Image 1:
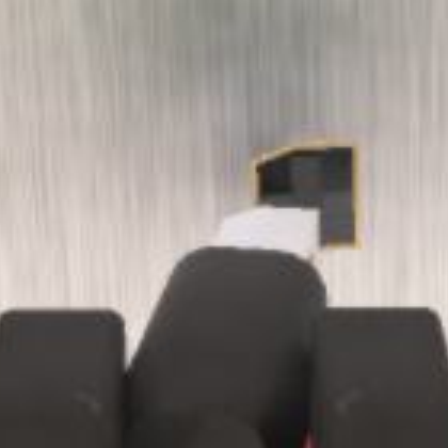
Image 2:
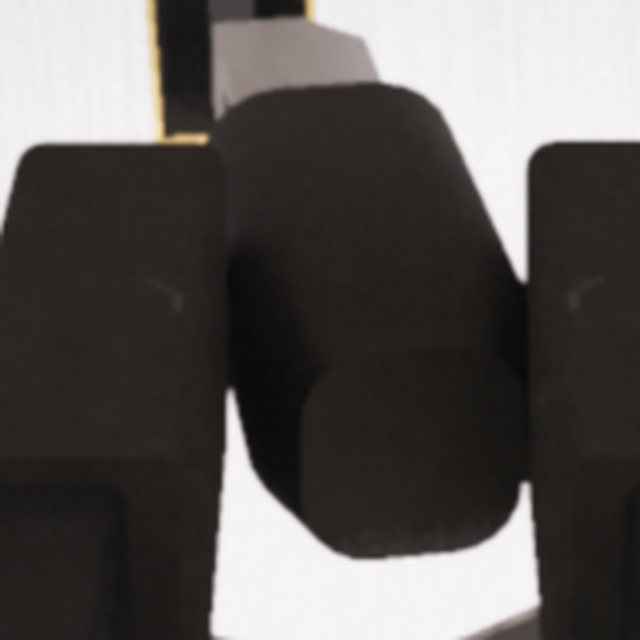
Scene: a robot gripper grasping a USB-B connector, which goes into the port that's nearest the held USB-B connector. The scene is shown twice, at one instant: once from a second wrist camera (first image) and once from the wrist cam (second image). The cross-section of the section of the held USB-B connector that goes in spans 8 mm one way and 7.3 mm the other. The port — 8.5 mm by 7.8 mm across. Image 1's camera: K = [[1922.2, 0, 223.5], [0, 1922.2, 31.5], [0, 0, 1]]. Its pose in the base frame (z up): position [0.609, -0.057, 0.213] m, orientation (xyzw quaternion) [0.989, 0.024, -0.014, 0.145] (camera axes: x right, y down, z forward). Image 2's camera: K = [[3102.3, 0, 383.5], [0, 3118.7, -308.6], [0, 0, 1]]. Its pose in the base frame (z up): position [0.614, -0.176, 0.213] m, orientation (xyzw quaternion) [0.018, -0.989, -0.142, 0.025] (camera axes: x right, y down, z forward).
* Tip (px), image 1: [270, 254]
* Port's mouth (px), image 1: [305, 197]
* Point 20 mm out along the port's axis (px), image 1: [307, 301]
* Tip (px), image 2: [289, 94]
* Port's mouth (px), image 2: [233, 56]
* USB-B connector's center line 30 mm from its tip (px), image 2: [395, 401]
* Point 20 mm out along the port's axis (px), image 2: [232, 234]
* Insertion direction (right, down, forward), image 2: [-0.04, -0.28, 0.96]
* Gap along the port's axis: 8.2 mm
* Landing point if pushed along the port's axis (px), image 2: [287, 28]
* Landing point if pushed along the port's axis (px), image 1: [272, 214]
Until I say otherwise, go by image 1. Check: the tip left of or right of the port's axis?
Left
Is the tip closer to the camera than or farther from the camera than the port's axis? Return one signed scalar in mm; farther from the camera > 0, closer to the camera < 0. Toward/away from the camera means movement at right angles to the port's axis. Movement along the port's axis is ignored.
1.5
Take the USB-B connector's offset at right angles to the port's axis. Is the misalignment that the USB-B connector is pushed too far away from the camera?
Yes
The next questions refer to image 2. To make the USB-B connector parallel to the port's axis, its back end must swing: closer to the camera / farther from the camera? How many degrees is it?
0°
